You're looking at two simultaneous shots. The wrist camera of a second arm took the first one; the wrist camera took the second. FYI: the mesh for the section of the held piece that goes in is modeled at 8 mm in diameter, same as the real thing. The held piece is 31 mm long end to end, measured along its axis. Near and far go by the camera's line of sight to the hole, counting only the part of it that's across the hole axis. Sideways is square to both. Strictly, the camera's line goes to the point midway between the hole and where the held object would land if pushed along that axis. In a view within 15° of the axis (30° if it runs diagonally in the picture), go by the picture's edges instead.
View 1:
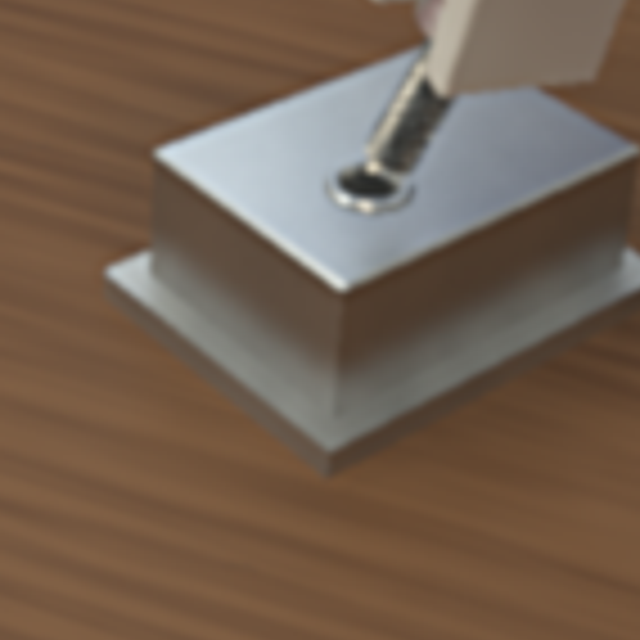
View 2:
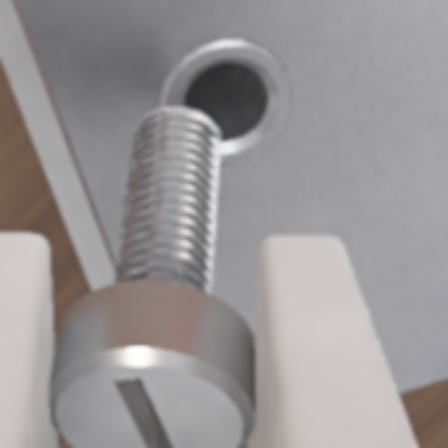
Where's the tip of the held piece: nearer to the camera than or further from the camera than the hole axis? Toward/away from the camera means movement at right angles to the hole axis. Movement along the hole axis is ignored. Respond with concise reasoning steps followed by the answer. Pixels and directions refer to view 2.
View 2: tip at x=177, y=137, hole at x=227, y=106
View 1: tip at x=388, y=159, hole at x=369, y=181
Let g be the gap along the axis, d the offset away from view 2's camera, and s the offset to the right in view 2
s ≈ -5.4 mm
In view 2 it looks 0.4 mm out along the axis: 0.44 g + 0.9 d + 0.05 s = 0.4
In view 1 it looks 3.4 mm out along the axis: 0.84 g + 0.42 d + 0.33 s = 3.4
Solving: g = 7.7 mm, d = -3.0 mm
Final answer: Nearer
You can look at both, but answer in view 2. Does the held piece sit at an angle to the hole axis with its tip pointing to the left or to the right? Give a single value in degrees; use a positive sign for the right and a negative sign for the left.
19
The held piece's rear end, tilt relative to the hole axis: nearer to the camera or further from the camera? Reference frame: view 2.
Further
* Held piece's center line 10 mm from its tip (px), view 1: x=419, y=106
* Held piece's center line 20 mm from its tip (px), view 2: x=160, y=305
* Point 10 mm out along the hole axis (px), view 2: x=250, y=149
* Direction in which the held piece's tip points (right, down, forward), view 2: [0.12, -0.70, 0.70]
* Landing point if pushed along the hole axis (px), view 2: x=163, y=104
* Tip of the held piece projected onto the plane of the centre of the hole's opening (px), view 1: x=384, y=205
